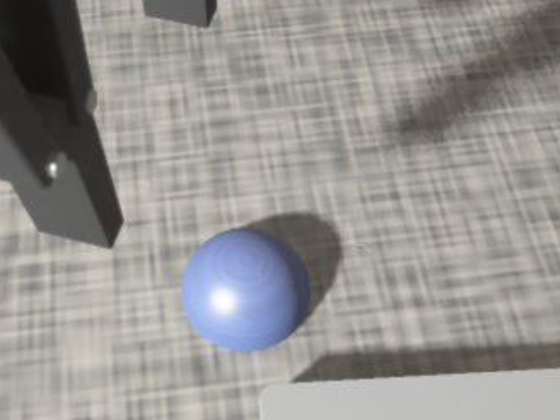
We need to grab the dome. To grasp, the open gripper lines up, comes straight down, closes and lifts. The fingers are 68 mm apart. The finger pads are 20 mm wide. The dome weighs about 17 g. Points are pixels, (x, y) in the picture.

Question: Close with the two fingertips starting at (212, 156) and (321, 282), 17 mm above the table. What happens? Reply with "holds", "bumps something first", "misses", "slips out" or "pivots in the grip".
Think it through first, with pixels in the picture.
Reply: Way in: clear.
The fingers overlap it by 5 mm from their tips.
They meet a corner or a slope.
That's too steep for friction to hold.
Answer: slips out
